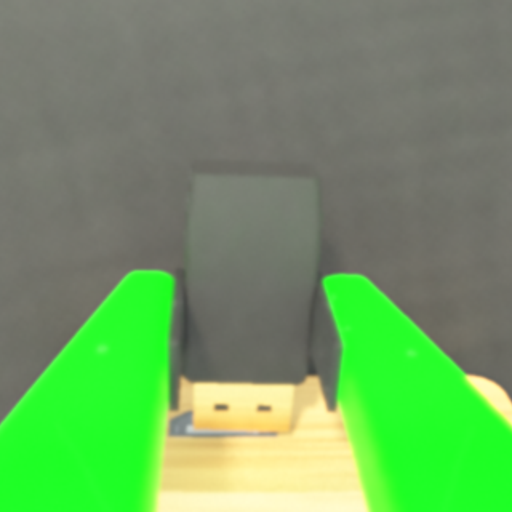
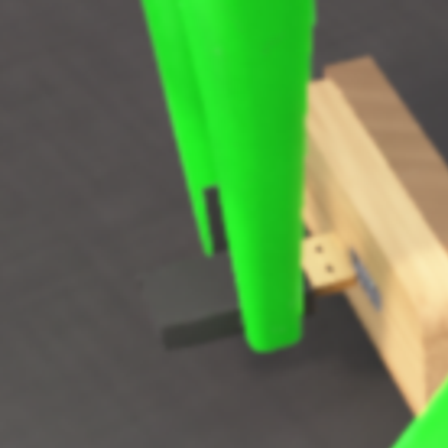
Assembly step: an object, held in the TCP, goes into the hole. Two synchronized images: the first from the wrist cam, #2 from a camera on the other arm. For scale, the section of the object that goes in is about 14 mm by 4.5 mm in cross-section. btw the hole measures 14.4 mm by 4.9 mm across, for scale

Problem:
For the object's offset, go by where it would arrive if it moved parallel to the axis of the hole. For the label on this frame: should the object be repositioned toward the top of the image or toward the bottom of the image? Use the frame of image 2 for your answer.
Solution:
Bottom
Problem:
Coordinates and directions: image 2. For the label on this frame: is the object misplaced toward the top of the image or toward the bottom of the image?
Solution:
Top
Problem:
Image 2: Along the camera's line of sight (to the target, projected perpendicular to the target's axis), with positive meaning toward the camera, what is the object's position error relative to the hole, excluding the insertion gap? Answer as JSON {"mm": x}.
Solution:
{"mm": 0.9}
